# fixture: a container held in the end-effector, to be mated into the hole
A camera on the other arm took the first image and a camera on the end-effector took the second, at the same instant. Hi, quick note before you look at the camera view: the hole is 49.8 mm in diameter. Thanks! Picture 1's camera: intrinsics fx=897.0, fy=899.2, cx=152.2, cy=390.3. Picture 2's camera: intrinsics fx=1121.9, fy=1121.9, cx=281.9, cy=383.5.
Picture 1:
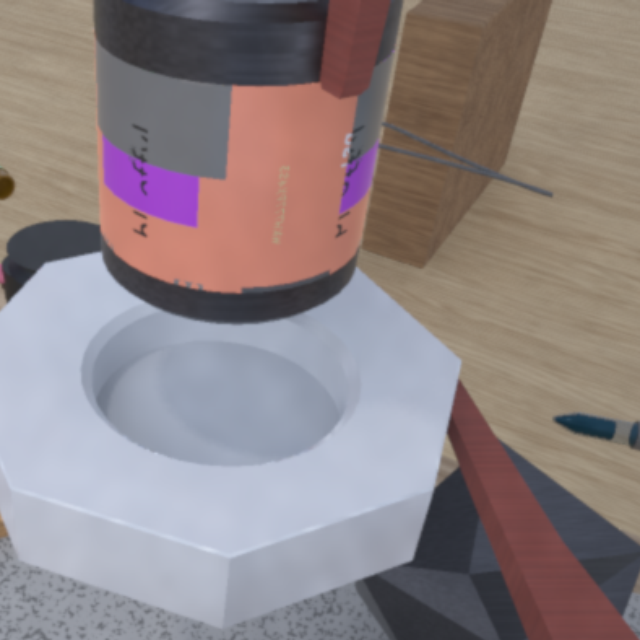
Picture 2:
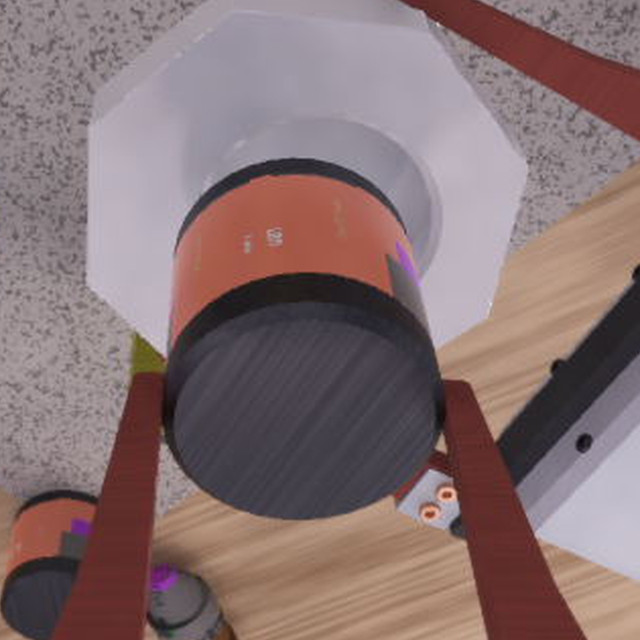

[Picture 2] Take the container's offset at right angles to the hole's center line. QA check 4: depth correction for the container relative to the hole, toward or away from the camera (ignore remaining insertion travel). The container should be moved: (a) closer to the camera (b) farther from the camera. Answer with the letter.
b
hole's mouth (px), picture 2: [318, 229]
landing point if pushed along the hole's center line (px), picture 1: [220, 343]
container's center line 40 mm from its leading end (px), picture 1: [243, 37]
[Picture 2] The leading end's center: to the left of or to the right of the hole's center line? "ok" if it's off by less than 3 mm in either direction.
left
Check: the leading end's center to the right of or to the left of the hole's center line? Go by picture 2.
left
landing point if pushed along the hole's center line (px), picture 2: [288, 210]
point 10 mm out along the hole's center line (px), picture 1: [223, 326]
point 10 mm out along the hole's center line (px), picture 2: [321, 253]
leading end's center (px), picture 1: [227, 257]
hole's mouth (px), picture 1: [220, 368]
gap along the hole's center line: 2.00 cm
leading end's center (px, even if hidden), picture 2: [291, 259]
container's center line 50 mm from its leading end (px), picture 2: [304, 421]
